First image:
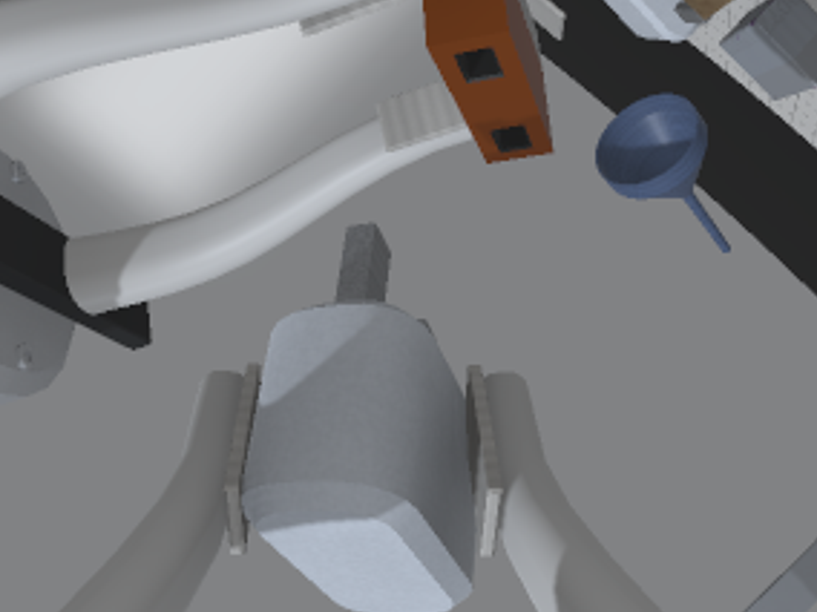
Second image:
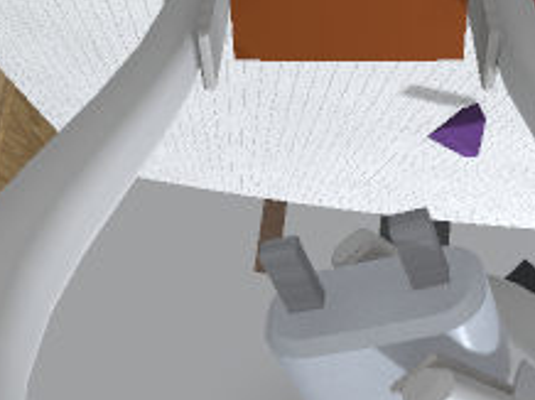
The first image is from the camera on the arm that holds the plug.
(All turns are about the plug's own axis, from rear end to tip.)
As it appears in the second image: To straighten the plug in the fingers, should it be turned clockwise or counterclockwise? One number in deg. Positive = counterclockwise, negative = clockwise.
20

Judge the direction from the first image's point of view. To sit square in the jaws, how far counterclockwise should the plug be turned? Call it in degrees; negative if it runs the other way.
-20

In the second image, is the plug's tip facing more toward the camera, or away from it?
Toward

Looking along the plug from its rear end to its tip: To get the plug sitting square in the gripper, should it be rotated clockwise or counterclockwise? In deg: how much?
Clockwise, 20°

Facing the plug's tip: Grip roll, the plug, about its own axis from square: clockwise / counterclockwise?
Clockwise
